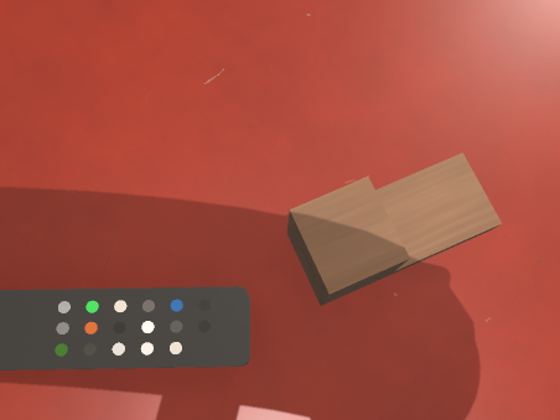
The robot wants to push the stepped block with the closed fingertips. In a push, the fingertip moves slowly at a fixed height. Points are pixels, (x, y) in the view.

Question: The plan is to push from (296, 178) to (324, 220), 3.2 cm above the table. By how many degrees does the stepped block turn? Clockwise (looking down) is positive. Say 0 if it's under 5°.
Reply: -15

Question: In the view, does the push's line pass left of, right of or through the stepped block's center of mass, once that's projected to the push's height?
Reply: Left of it

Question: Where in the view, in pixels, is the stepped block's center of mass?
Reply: (369, 234)
